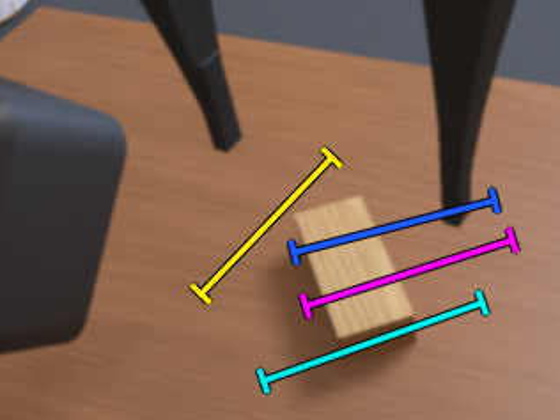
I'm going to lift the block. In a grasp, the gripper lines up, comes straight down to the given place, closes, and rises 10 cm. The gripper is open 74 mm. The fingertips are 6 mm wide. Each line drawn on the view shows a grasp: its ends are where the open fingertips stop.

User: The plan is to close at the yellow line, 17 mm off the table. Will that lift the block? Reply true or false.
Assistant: false
